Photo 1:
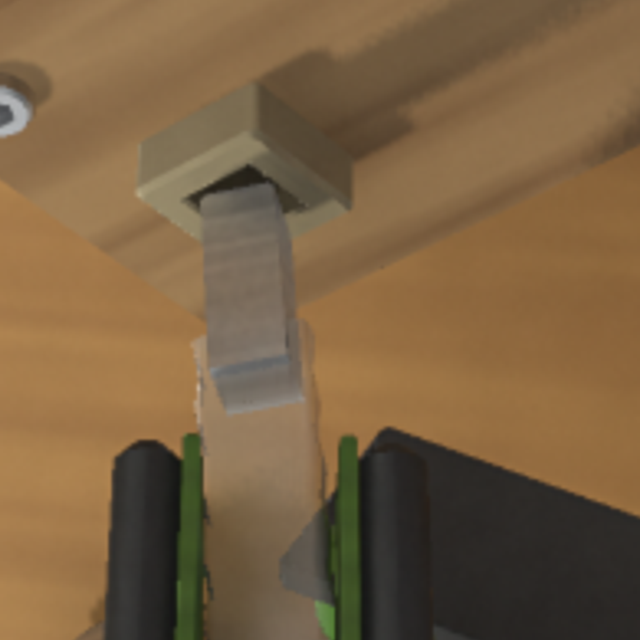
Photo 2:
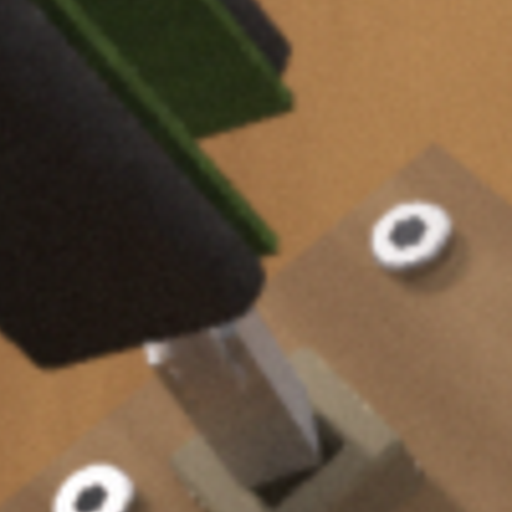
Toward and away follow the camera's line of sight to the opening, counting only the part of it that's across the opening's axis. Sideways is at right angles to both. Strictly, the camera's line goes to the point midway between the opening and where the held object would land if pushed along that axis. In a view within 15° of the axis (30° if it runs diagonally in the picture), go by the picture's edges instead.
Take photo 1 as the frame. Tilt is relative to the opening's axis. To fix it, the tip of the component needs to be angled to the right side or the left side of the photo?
It needs to be angled to the right side.
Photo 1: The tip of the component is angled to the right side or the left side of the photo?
It is angled to the left side.
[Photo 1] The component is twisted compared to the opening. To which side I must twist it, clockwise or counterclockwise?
Counterclockwise
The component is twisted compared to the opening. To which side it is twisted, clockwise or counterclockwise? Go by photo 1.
Clockwise
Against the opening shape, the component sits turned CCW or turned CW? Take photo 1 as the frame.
CW
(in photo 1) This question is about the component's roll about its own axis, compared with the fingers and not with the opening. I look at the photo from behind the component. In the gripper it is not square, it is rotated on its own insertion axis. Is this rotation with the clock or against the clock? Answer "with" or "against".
against
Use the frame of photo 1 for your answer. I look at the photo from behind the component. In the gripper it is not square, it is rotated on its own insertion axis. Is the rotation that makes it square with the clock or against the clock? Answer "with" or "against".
with
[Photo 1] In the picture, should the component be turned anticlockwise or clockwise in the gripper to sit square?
clockwise
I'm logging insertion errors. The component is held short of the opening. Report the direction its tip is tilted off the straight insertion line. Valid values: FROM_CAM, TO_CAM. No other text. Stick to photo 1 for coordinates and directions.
FROM_CAM
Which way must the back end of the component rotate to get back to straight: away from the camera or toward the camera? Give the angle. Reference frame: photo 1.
Away from the camera, 3°
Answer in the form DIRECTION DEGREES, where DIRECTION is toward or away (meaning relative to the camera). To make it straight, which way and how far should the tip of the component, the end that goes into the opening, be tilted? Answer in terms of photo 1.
toward 3
